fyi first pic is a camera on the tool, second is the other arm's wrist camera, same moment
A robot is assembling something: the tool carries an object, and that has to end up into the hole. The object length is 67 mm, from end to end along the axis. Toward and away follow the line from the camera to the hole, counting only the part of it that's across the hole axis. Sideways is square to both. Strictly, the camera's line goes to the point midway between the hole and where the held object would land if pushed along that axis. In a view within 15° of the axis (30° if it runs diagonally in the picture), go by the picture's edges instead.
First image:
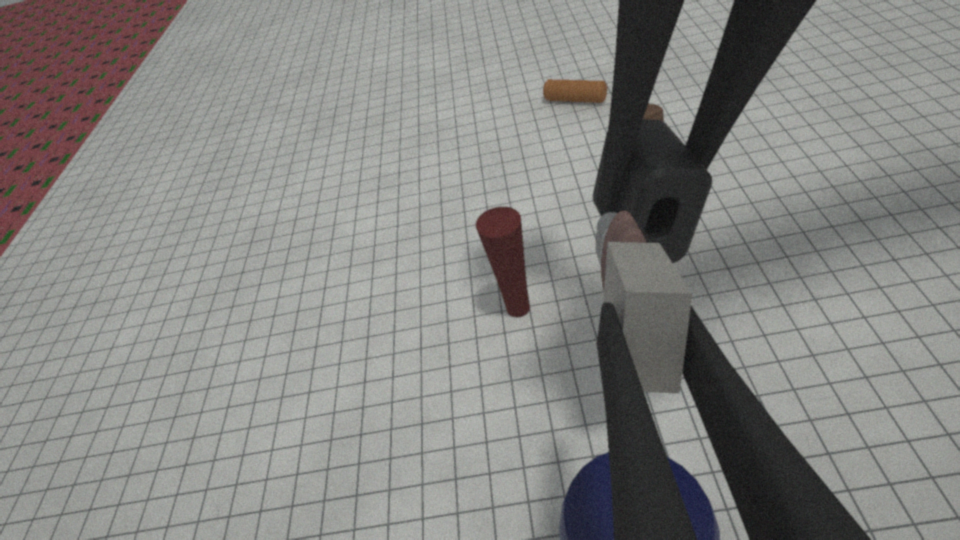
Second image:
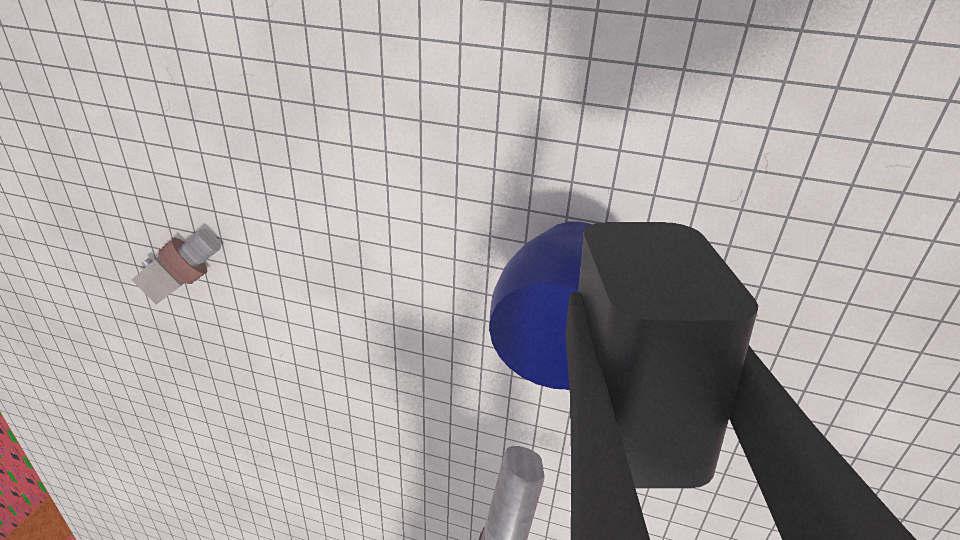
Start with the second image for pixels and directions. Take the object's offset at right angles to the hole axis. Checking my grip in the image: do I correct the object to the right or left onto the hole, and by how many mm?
Right, 18.6 mm
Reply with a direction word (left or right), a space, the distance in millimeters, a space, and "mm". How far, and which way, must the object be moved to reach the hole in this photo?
right 18.6 mm
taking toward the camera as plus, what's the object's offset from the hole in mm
+4.6 mm
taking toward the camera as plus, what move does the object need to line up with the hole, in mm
-4.6 mm
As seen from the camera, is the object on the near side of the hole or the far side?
near
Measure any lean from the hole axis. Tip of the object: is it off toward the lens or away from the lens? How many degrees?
Away from the lens, 21°
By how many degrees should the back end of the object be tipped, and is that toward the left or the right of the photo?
9°, toward the right.
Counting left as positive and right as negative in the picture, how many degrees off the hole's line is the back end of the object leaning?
9°
